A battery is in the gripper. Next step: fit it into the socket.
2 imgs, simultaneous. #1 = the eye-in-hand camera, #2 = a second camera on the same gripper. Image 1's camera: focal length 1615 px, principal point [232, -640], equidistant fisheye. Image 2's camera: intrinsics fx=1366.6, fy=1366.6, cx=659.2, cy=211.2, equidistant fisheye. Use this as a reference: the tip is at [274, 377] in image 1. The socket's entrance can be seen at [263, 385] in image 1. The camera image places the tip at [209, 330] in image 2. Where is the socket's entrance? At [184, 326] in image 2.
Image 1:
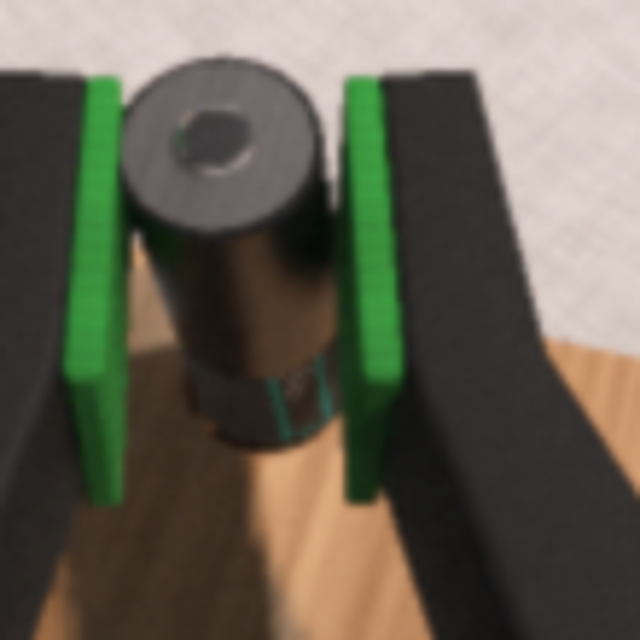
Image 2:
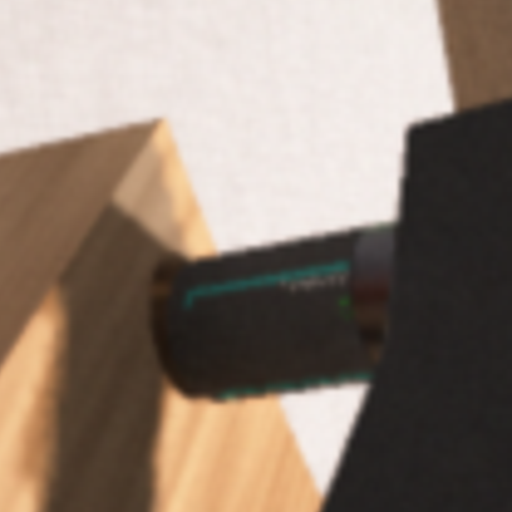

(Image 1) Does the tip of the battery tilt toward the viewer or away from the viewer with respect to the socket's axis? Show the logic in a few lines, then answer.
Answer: If it were straight, the battery would be seen about 27° from end-on
It's seen about 19° from end-on
Its tail end leans 27 - 19 = 8° toward the viewer, so its tip points away from the viewer
Final answer: away

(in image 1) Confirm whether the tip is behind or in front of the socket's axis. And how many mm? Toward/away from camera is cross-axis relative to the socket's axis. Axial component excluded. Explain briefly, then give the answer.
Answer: Image 1: tip at [274, 377], socket at [263, 385]
Image 2: tip at [209, 330], socket at [184, 326]
Let g be the gap along the axis, d the offset away from image 1's camera, and s the offset to the right in image 1
s ≈ 0.9 mm
In image 1 it looks 0.9 mm out along the axis: 0.44 g + 0.9 d - 0.01 s = 0.9
In image 2 it looks 2.3 mm out along the axis: 0.9 g + 0.33 d + 0.28 s = 2.3
Solving: g = 2.3 mm, d = -0.1 mm
Final answer: 0.1 mm in front

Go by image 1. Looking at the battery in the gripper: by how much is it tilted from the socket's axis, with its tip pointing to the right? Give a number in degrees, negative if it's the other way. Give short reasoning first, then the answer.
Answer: Tip at [274, 377]
50 mm back along its center line: [216, 143]
If it were straight, that would be at [328, 63]
The difference has a component of 96.0 px to the left
At about 14.82 px/mm, that's 96.0 / 14.82 = 6.5 mm
Its tail end leans asin(6.5 / 50) = 7° that way, so its tip points to the right
Final answer: 7
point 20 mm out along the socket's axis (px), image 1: [280, 285]
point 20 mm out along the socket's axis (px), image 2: [376, 295]
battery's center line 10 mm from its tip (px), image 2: [293, 316]
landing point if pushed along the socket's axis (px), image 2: [187, 333]
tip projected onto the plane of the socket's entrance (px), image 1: [272, 388]

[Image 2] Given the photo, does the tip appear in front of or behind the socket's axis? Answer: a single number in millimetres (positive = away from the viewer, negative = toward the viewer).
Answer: 0.4
